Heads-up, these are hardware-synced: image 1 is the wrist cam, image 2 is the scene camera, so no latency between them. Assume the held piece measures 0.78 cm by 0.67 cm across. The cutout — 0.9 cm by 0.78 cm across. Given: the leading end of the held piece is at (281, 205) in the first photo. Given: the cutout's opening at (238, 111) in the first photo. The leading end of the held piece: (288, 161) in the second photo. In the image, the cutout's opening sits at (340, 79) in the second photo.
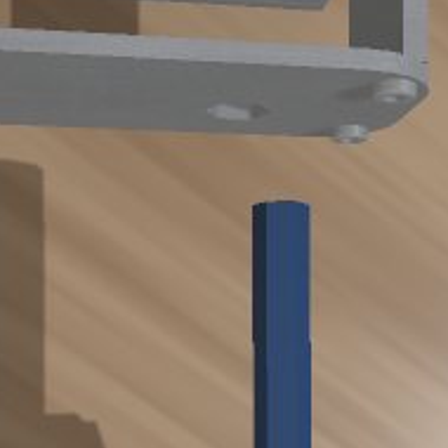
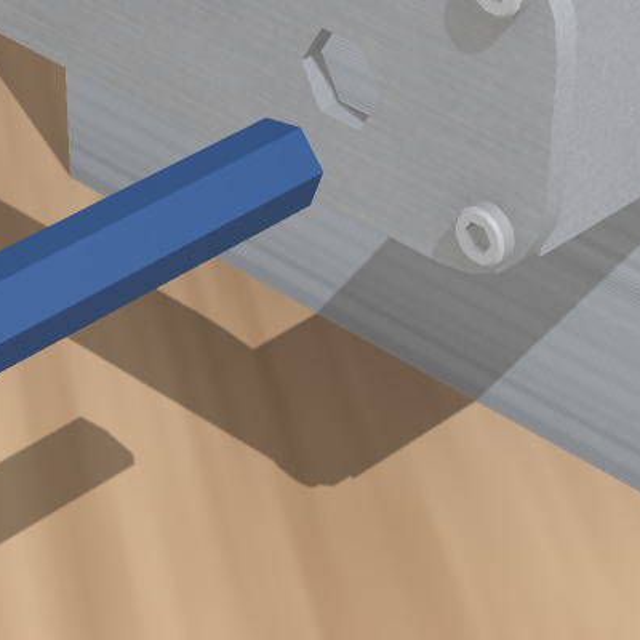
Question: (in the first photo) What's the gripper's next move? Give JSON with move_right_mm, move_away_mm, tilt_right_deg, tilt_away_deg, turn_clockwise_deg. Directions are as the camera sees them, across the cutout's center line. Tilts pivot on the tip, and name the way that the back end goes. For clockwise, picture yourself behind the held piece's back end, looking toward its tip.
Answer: {"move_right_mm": -5.7, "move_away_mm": -1.2, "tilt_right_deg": 0, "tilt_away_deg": 0, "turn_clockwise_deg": 10}

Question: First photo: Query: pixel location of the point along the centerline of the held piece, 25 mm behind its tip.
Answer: (282, 391)

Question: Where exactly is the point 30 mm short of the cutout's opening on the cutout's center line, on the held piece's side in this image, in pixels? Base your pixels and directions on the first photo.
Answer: (238, 337)

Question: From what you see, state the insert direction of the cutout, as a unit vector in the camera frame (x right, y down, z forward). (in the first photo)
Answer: [0.00, -1.00, 0.01]

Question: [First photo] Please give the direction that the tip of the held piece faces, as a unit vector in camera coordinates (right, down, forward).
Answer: [-0.01, -1.00, 0.00]

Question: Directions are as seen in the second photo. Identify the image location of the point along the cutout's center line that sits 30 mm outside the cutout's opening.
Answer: (70, 213)

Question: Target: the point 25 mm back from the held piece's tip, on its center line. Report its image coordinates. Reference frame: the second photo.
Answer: (51, 284)

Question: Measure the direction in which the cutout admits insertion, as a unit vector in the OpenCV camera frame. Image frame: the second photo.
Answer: [0.66, -0.43, 0.62]

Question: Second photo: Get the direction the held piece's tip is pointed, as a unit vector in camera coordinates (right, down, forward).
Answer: [0.66, -0.43, 0.62]

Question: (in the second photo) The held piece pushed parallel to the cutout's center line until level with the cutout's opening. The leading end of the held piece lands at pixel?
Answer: (392, 107)

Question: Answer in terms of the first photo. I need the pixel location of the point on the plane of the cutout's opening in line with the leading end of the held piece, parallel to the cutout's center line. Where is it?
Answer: (281, 114)

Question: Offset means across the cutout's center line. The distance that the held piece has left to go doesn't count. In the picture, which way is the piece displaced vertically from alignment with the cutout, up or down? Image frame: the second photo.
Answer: Down

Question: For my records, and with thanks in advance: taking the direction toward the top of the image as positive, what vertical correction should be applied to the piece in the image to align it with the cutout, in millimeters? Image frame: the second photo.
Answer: +4 mm
